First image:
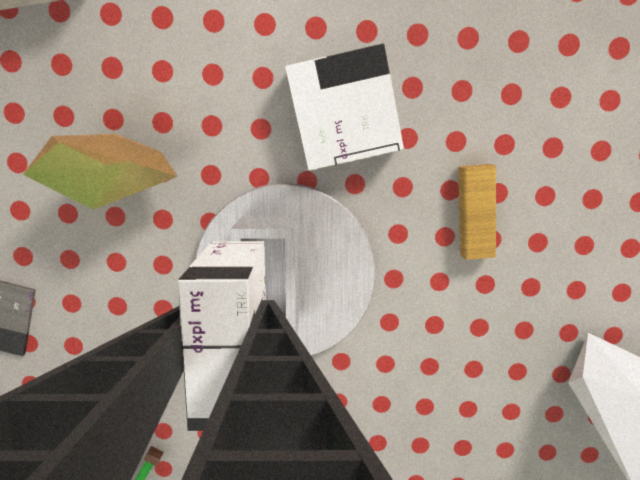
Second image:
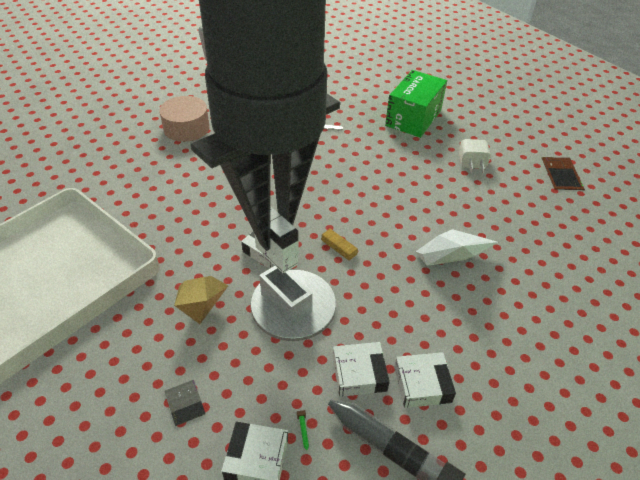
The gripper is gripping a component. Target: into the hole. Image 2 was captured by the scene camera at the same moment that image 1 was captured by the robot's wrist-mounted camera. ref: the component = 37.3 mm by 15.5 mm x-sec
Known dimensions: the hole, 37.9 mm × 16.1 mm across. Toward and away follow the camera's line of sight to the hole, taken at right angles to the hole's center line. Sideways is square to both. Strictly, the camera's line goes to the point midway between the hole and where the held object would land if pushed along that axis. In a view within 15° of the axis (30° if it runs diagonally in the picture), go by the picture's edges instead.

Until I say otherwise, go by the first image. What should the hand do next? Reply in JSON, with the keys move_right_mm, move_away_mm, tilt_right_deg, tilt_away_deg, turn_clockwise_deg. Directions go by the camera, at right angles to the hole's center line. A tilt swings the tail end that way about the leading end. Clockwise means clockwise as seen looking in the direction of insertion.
{"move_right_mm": 5.8, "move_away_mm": 4.8, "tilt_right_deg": -1, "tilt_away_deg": 0, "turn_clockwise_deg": 0}

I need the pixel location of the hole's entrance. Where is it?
(263, 288)

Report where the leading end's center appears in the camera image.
(240, 300)

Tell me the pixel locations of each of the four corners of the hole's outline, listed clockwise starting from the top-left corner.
(240, 238), (284, 238), (286, 336), (243, 336)

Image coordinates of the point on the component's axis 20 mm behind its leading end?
(229, 325)

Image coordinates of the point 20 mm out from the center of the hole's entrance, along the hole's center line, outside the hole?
(257, 306)

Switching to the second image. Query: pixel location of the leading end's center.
(276, 255)

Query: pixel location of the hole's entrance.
(285, 284)

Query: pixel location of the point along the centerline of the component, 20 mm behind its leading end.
(276, 239)

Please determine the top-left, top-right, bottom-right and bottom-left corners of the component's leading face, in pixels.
(255, 247), (270, 239), (298, 264), (283, 273)

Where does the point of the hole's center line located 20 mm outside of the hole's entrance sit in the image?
(285, 268)

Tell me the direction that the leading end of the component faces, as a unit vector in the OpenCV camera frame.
[-0.04, 0.70, 0.72]

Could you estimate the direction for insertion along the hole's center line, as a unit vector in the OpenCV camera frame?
[-0.02, 0.69, 0.72]

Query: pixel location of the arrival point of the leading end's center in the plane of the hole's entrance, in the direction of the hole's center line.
(277, 281)

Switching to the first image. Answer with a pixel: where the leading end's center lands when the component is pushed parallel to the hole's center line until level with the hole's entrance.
(253, 271)
